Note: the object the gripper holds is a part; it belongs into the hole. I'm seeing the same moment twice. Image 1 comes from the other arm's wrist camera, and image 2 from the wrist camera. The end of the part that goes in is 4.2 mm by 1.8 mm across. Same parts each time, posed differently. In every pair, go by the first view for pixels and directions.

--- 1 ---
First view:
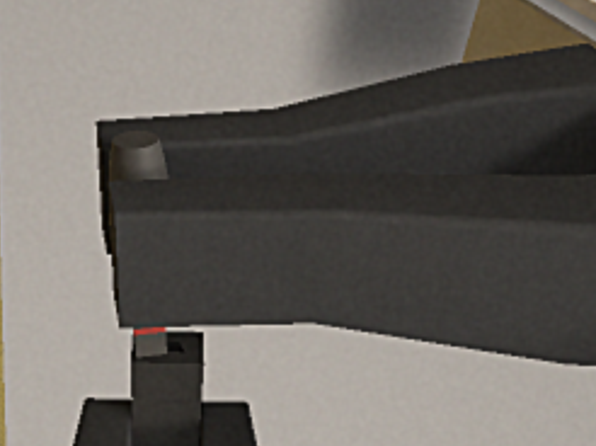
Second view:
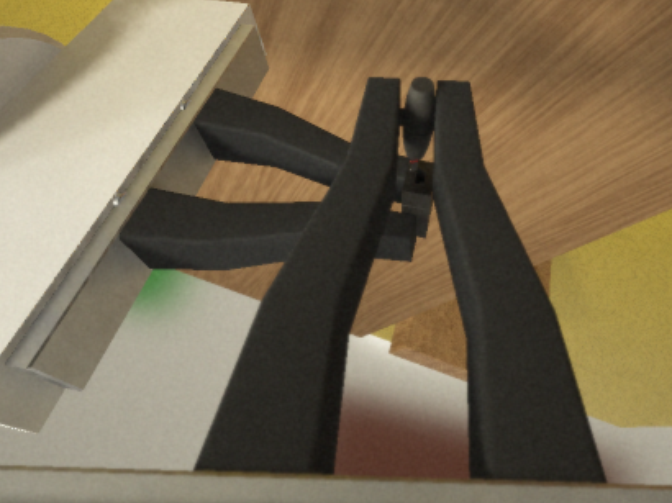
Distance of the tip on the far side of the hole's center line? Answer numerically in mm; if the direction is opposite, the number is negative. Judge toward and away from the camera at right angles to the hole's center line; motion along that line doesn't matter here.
-2.2

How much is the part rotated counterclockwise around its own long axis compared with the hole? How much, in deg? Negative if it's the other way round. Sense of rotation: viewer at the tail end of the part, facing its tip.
9

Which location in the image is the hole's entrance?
[167, 346]

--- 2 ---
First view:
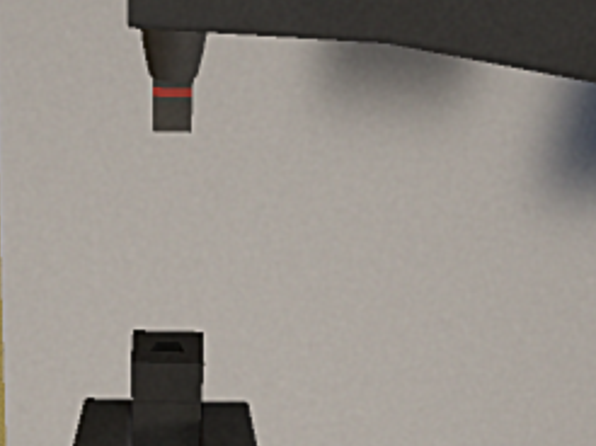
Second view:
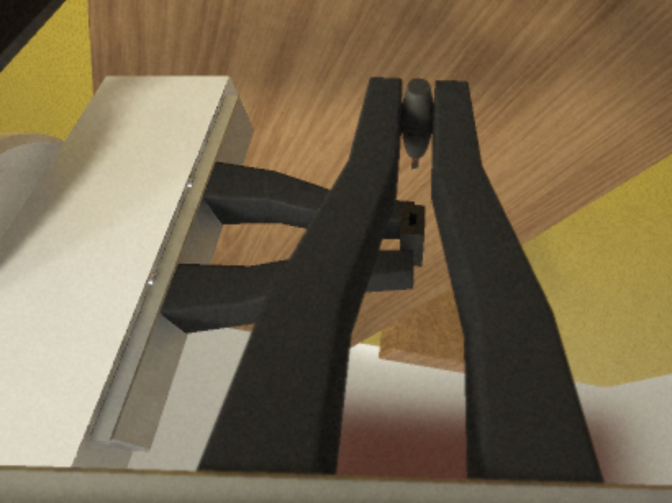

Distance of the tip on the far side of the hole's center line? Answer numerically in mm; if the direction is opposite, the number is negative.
0.0

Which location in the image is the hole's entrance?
[167, 346]

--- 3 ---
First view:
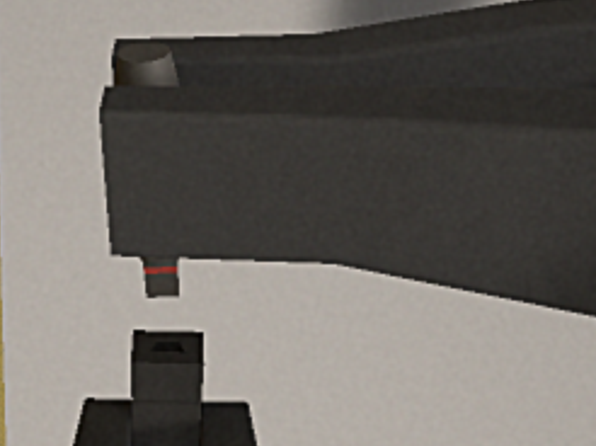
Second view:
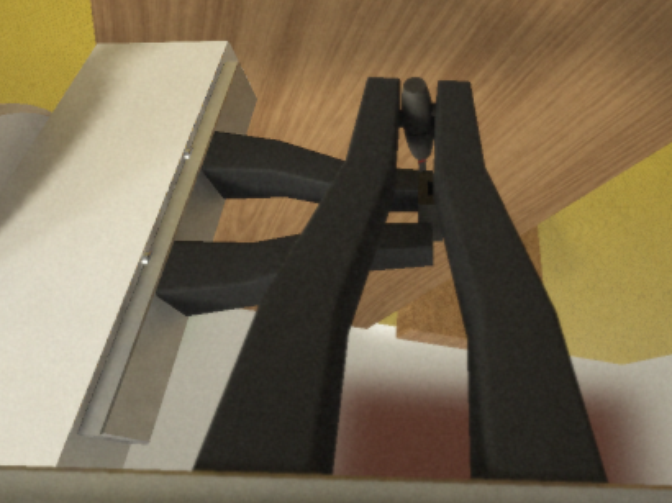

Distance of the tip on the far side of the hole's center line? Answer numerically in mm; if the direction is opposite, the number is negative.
-2.5

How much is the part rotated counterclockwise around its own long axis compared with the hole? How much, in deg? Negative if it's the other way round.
0

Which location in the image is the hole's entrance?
[167, 346]

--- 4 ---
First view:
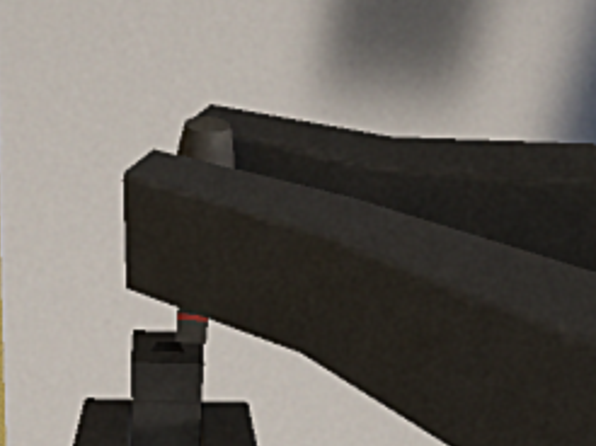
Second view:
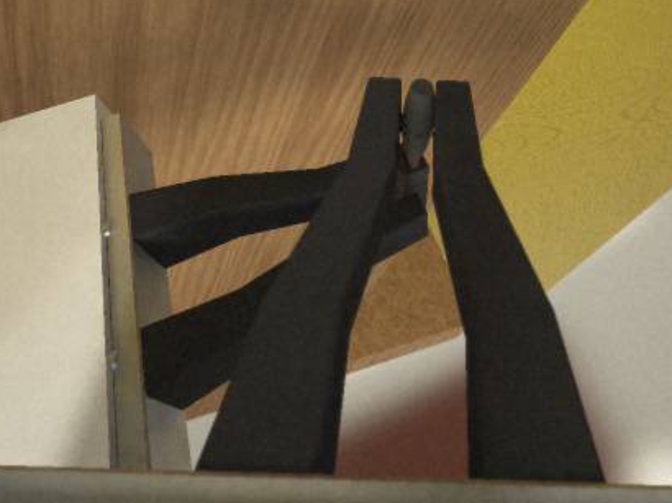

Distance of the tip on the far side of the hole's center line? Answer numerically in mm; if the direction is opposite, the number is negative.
-0.2

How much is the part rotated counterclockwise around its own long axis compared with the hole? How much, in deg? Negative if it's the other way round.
-2

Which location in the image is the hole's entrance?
[167, 346]

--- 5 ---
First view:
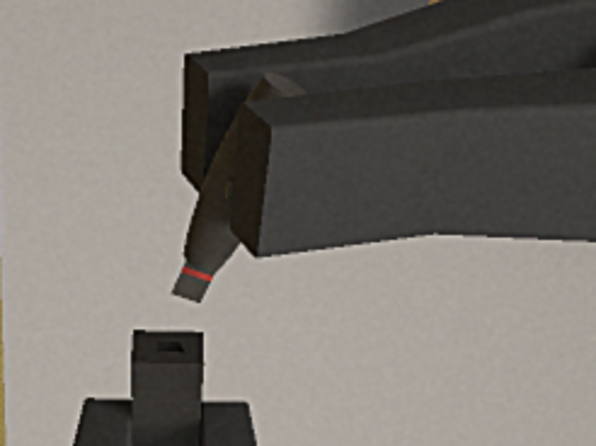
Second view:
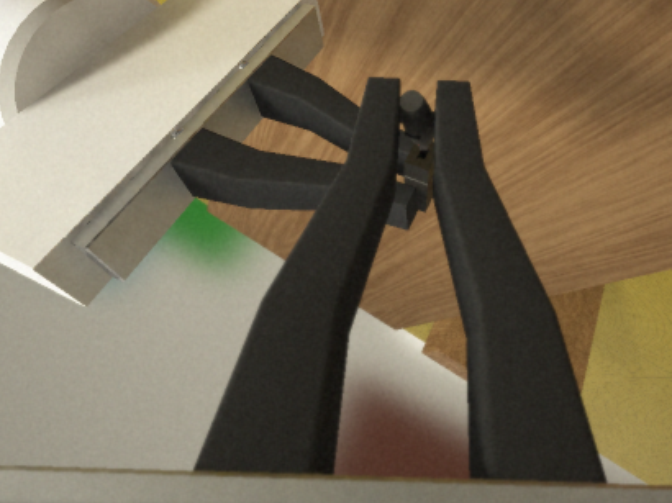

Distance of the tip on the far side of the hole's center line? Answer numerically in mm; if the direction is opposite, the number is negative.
1.4

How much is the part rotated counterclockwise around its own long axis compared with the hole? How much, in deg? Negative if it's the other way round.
1

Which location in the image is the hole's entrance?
[167, 346]
